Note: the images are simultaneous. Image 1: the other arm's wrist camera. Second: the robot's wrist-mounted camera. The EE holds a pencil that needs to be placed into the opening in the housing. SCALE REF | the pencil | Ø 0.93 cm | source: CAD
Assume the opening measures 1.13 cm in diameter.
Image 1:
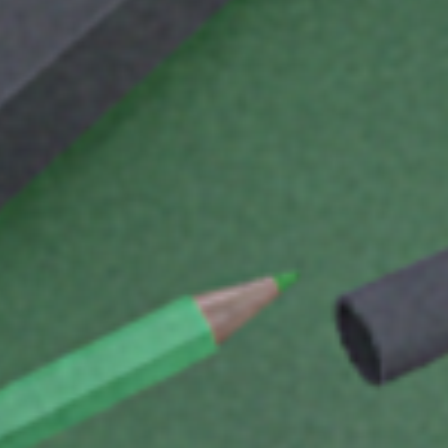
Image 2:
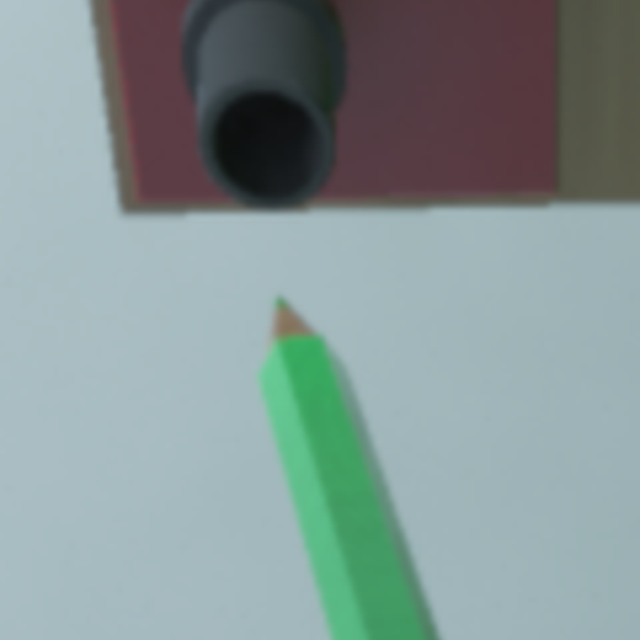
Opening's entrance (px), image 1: [357, 342]
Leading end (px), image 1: [298, 273]
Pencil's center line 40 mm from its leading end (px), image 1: [54, 398]
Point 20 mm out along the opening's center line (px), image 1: [232, 398]
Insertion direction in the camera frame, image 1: [0.86, -0.42, 0.29]
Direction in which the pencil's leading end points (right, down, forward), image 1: [0.87, -0.47, 0.18]
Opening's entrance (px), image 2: [267, 145]
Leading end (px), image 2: [279, 300]
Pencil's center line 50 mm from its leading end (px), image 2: [358, 552]
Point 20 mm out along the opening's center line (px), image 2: [269, 225]
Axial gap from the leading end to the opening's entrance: 0.2 mm
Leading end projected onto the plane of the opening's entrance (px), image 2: [279, 299]
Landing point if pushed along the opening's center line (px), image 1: [299, 273]
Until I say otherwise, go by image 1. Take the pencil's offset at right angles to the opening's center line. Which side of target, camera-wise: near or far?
Far.
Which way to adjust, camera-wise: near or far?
Near.
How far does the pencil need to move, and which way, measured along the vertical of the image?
12.3 mm toward the bottom
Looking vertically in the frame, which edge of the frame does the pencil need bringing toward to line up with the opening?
The bottom edge
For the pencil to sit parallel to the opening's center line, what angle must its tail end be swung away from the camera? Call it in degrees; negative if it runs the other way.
-7
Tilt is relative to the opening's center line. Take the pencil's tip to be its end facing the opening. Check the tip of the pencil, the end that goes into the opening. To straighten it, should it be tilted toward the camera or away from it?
Away from it
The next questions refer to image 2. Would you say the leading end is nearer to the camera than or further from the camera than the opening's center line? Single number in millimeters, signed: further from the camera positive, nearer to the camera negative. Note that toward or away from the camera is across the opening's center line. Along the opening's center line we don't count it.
16.6
